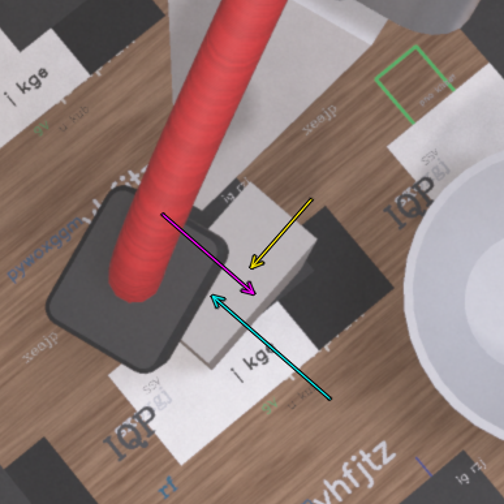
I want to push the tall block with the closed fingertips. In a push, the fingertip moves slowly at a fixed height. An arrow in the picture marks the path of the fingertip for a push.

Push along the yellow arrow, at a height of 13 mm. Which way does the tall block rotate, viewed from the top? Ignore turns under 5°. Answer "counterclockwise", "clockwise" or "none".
none
